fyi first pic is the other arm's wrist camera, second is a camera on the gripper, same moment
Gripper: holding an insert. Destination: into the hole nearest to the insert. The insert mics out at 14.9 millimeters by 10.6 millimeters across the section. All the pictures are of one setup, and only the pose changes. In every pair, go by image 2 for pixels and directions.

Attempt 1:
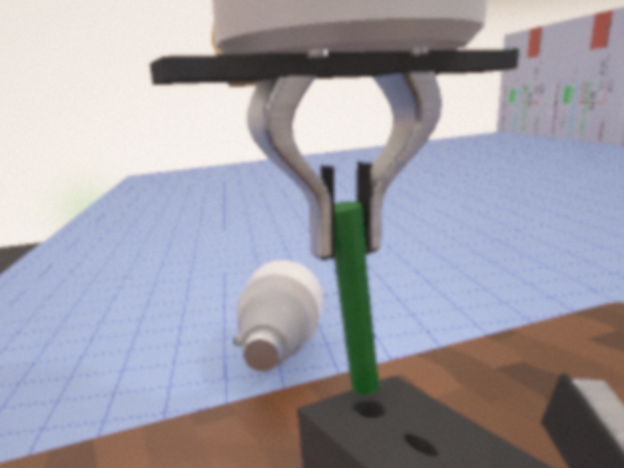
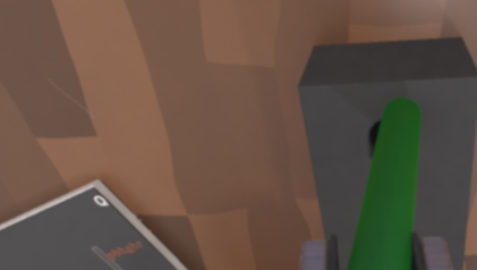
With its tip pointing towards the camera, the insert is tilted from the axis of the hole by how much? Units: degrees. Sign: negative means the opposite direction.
0
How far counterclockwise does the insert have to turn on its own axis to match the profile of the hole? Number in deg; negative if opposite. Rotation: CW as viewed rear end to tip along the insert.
15
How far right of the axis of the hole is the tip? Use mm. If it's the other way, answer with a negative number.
3.9
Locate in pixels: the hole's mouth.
[387, 144]

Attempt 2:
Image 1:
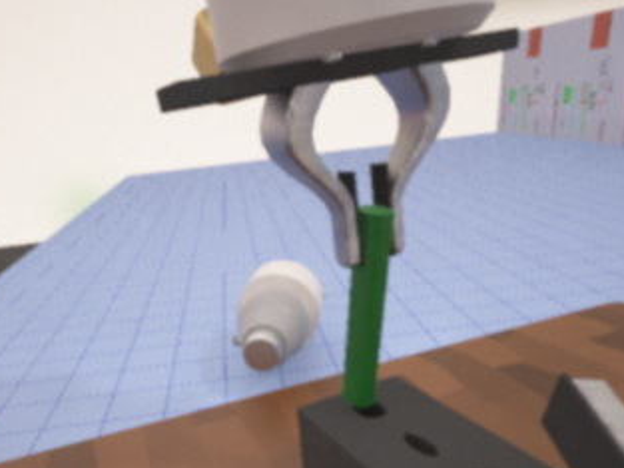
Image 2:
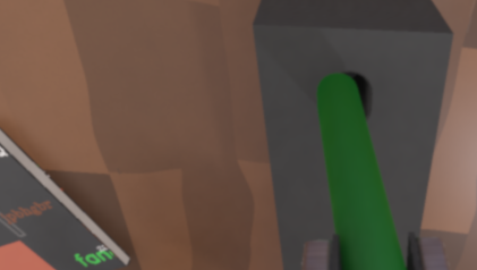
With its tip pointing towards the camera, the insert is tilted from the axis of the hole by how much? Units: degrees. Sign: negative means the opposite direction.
5
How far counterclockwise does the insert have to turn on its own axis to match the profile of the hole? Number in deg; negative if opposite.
-1
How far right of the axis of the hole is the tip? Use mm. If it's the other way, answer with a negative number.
-3.4
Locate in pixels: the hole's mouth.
[350, 101]

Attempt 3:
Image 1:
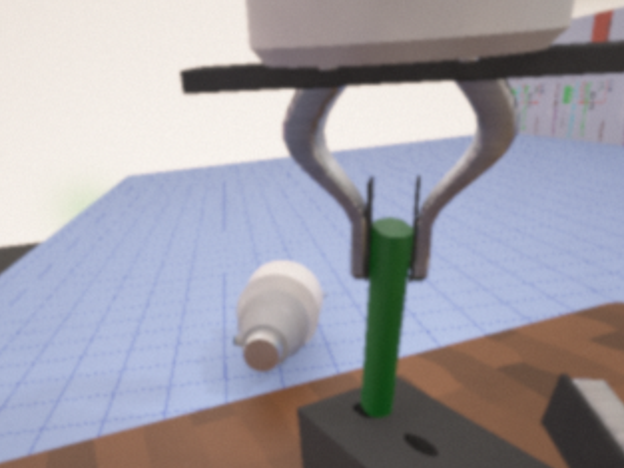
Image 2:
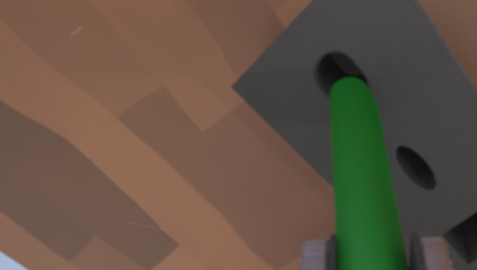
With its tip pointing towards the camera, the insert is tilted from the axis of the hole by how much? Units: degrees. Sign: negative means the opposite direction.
9
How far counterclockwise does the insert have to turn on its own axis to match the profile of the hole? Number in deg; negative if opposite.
10
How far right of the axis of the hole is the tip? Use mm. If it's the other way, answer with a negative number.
4.4
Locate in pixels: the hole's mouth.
[342, 81]

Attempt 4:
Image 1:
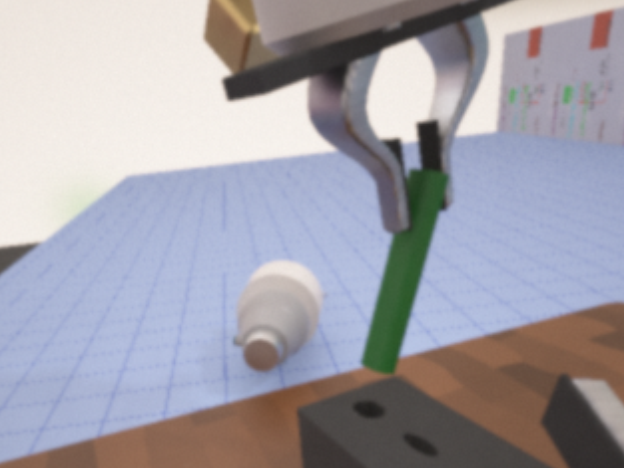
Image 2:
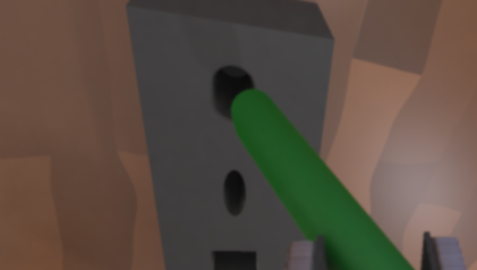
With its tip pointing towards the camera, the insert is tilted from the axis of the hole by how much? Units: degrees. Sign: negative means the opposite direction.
1
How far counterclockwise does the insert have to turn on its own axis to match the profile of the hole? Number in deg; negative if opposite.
-12
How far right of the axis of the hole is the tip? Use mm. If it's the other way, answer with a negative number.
5.1
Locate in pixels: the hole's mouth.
[233, 94]

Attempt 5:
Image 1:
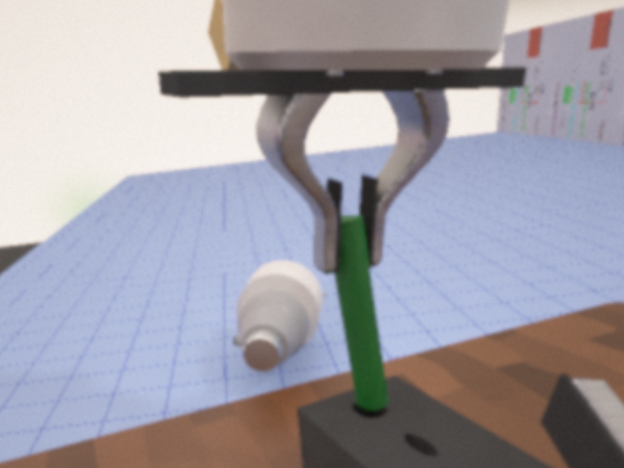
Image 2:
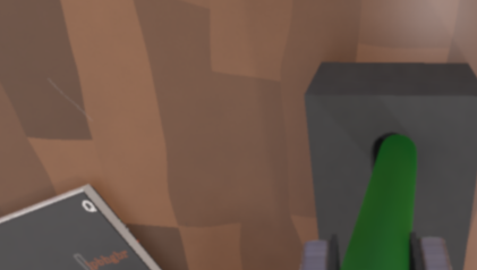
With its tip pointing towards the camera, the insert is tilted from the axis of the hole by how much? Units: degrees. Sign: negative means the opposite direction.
-6
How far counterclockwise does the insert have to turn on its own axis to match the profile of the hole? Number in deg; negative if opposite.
-2
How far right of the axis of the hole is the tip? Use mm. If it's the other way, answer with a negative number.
2.1
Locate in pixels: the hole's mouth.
[391, 159]
